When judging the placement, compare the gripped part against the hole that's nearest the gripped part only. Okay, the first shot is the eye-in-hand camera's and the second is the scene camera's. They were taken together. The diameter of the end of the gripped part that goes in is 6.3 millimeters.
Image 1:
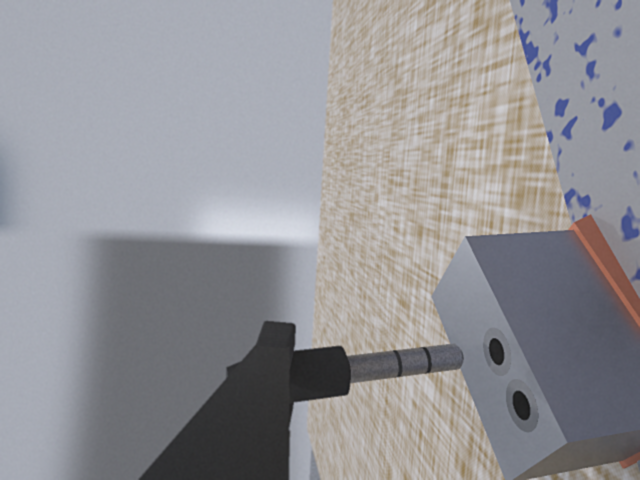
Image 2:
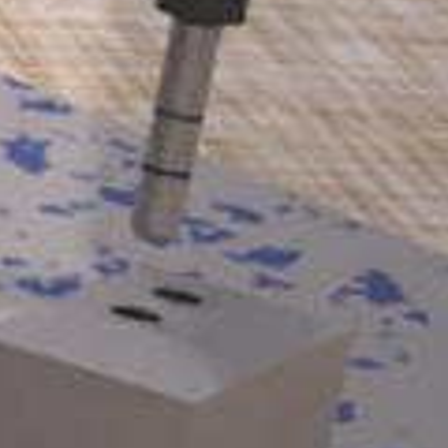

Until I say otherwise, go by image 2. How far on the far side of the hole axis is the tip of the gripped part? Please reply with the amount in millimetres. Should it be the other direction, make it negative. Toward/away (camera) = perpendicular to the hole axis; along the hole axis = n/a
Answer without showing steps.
-0.1
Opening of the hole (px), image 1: x=496, y=351
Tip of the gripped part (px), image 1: x=459, y=355
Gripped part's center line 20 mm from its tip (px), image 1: x=383, y=365
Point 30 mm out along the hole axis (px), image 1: x=385, y=365
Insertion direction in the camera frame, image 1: [0.97, -0.06, 0.25]
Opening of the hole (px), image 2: x=136, y=314
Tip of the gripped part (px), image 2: x=152, y=237
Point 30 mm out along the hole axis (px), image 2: x=183, y=93
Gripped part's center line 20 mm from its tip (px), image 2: x=183, y=89
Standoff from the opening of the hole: 10.5 mm
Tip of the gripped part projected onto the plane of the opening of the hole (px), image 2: x=135, y=314
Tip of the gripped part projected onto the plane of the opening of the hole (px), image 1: x=496, y=351
